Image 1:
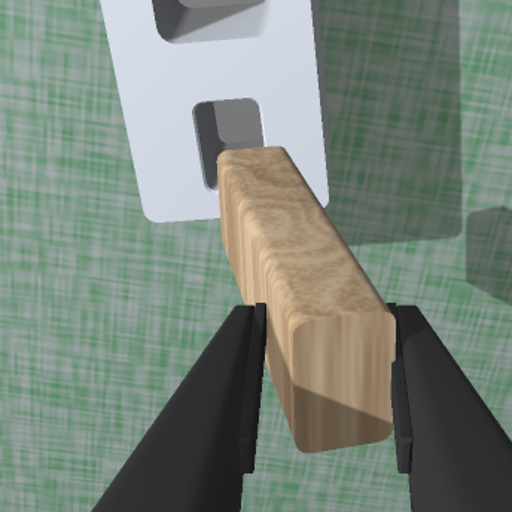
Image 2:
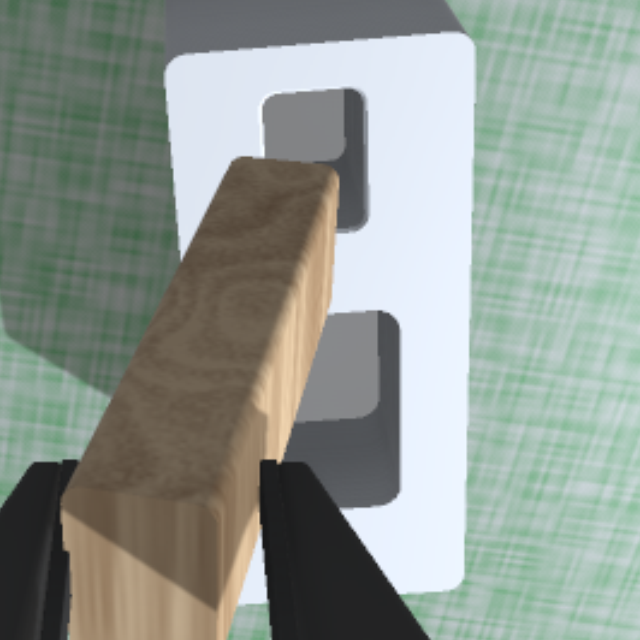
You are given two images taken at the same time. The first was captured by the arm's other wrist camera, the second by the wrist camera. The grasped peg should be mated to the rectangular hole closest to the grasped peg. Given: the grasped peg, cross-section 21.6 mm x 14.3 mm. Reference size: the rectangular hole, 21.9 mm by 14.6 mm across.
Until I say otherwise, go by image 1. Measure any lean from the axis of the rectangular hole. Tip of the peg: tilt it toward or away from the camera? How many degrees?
Toward, 7.2°
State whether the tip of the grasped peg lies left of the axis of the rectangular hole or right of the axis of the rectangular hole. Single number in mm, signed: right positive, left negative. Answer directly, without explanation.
6.7
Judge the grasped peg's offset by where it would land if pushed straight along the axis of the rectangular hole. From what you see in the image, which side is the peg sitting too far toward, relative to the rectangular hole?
The right
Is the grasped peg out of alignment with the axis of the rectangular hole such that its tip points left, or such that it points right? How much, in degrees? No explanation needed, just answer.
13.1° left
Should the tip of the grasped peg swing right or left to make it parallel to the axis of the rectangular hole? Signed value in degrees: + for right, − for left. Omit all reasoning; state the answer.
13.1
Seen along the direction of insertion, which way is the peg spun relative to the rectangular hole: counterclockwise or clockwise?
It's spun clockwise.
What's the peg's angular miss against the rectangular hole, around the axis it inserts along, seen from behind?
4.9 degrees clockwise
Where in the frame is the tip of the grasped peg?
[254, 198]
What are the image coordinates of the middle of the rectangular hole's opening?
[232, 147]
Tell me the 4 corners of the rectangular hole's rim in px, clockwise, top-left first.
[193, 104], [258, 99], [269, 187], [207, 192]
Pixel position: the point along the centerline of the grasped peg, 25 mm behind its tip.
[279, 249]
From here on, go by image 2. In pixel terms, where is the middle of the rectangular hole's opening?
[314, 163]
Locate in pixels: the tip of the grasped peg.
[280, 235]
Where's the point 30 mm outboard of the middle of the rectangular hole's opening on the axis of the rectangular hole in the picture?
[335, 248]
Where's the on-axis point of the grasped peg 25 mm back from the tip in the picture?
[241, 334]
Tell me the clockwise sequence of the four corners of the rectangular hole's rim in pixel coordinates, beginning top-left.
[261, 96], [363, 87], [365, 228], [269, 235]
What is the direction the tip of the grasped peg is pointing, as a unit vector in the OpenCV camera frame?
[0.25, -0.54, 0.81]
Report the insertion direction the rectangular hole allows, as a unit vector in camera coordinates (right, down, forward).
[0.00, -0.49, 0.87]
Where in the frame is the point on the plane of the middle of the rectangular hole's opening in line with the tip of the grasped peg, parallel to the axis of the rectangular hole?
[268, 163]
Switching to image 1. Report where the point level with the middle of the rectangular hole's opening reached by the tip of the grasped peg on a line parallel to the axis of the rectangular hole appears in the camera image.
[262, 147]
